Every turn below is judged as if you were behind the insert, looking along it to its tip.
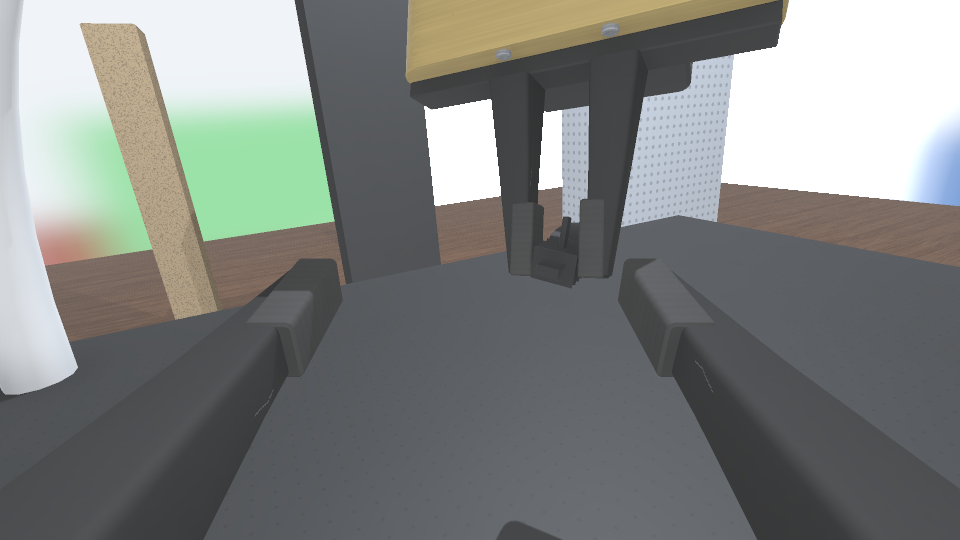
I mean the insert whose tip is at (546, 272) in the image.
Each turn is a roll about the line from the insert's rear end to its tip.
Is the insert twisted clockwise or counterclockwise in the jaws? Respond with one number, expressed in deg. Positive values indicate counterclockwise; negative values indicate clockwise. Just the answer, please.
13
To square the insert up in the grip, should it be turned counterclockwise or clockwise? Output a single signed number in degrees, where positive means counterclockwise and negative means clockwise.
-13
